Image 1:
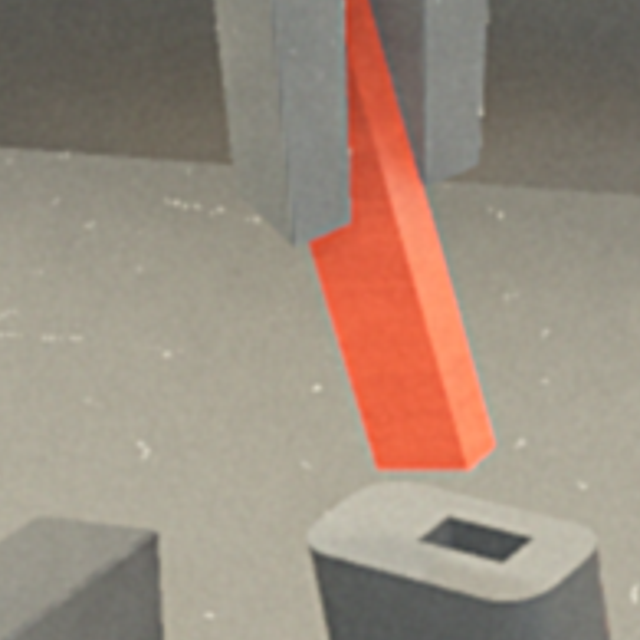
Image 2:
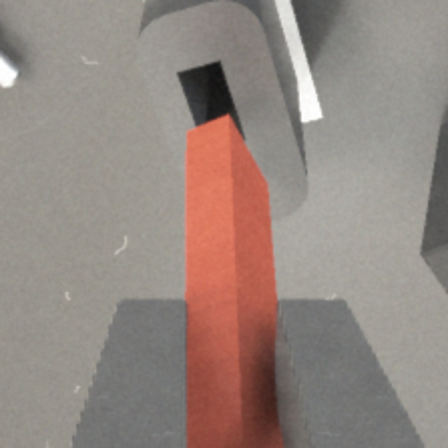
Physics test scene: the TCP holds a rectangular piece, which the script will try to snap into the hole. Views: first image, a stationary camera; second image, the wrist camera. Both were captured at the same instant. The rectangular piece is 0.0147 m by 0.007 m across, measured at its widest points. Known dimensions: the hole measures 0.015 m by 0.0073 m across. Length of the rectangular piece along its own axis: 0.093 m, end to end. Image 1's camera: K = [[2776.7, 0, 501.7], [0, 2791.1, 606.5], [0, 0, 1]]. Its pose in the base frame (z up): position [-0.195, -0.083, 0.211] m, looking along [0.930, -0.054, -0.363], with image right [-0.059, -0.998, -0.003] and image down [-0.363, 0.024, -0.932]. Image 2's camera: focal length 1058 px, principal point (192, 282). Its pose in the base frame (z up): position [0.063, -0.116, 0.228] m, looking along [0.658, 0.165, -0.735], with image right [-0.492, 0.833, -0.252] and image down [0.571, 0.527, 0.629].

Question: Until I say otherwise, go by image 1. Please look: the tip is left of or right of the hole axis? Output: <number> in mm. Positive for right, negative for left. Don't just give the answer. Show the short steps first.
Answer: Tip at (435, 457), hole at (475, 539)
Gap along the axis ≈ 13.1 mm
Pushed straight in, it lands at (450, 542)
Its miss has a component of 25.1 px left
Scale that way ≈ 7.37 px/mm
Offset = 25.1 / 7.37 = 3.4 mm
=> -3.4
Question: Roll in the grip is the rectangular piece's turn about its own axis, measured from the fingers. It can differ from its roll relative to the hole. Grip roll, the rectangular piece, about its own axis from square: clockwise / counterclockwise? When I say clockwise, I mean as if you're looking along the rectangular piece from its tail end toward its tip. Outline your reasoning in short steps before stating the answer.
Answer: Across its tip, its midline runs from (390, 458) to (481, 457)
Square in the fingers, that would run from (407, 447) to (464, 469)
So it's rolled about 26° counterclockwise
=> Counterclockwise
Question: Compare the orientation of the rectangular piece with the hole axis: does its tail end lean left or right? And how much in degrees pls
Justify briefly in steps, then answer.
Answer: Tip at (435, 457)
30 mm back along its center line: (374, 249)
If it were straight, that would be at (399, 252)
The difference has a component of 23.6 px left
At about 7.8 px/mm, that's 23.6 / 7.8 = 3.0 mm
Its tail end leans asin(3.0 / 30) = 6° that way, so its tip points right
=> 6 degrees left
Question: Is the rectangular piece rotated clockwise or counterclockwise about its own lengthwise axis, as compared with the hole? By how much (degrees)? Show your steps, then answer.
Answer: Across its tip, its midline runs from (390, 458) to (481, 457)
Matched to the hole, that would run from (394, 454) to (477, 461)
So it's rolled about 8° counterclockwise
=> 8 degrees counterclockwise
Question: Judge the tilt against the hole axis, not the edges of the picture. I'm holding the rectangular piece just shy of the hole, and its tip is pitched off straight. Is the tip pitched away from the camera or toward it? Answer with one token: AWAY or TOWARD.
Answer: TOWARD
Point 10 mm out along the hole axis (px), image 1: (464, 475)
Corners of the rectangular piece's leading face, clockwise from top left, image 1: (377, 470), (403, 446), (494, 445), (468, 470)
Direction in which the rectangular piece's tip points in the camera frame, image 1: [0.25, 0.87, 0.43]
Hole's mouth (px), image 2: (212, 107)
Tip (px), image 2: (228, 158)
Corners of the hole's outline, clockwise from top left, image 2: (176, 72), (220, 60), (246, 140), (204, 151)
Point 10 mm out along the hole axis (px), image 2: (210, 136)
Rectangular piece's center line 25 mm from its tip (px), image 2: (232, 271)
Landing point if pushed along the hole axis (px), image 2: (228, 118)
